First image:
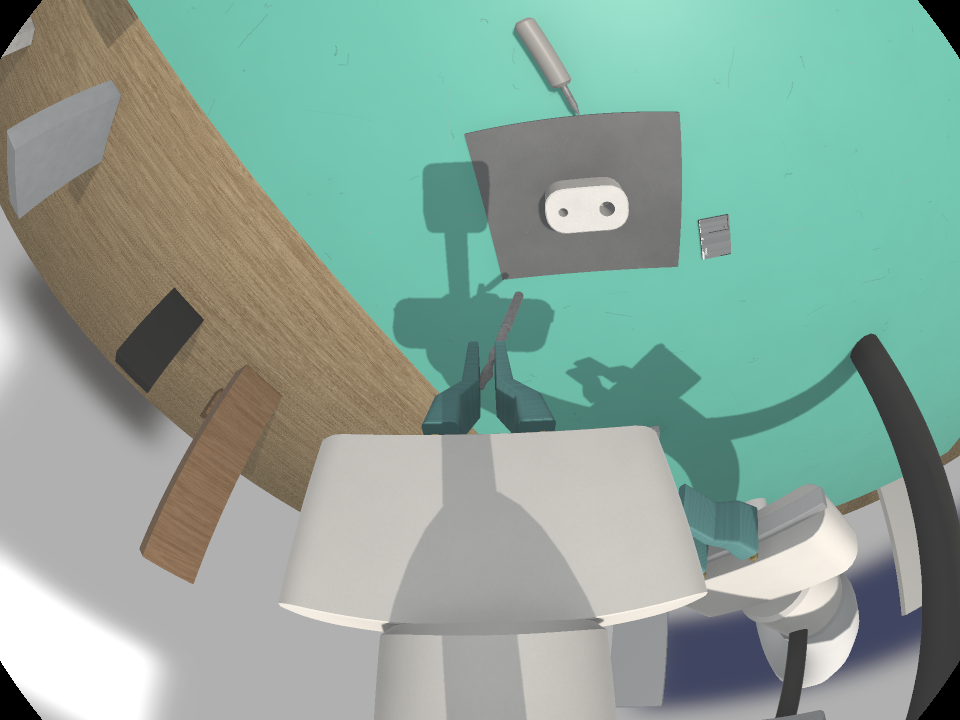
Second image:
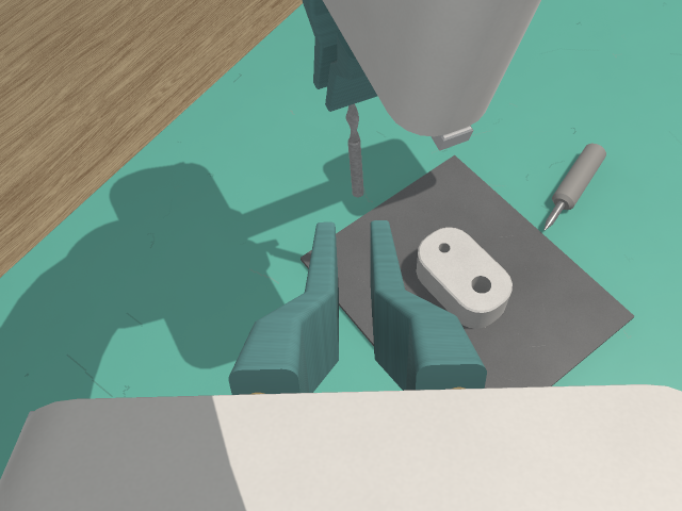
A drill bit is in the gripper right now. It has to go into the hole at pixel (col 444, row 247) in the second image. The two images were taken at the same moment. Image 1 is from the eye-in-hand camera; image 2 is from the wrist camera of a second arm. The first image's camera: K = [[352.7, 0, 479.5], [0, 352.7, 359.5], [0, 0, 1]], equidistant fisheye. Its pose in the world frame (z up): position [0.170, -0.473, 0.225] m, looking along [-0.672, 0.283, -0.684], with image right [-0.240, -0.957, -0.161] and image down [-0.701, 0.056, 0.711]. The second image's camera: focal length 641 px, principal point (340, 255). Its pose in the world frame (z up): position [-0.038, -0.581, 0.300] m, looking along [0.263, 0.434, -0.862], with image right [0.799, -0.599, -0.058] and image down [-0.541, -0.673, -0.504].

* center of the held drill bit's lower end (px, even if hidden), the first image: (519, 294)
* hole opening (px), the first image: (563, 212)
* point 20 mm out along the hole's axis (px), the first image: (564, 225)
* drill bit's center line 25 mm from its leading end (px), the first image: (508, 320)
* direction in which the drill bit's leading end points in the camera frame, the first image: [0.29, -0.66, 0.69]
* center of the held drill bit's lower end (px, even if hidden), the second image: (358, 193)
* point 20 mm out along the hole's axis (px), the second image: (447, 226)
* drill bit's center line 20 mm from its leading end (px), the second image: (355, 161)
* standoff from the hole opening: 40.3 mm
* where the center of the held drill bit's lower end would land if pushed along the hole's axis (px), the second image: (361, 240)
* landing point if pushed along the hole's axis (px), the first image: (523, 259)

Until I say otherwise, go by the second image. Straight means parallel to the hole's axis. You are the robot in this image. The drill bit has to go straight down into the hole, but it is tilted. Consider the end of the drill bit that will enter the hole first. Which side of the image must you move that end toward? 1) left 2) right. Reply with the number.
1

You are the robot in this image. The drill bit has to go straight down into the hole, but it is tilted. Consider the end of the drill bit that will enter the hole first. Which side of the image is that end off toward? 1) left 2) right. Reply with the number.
2

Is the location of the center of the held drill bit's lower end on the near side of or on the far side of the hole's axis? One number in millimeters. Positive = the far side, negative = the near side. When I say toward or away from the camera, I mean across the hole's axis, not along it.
2.1

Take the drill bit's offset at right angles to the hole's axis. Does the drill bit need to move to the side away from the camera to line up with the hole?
No

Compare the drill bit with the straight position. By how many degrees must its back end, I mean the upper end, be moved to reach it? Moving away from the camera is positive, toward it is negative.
-8°

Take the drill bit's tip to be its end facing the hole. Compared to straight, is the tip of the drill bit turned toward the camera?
Yes
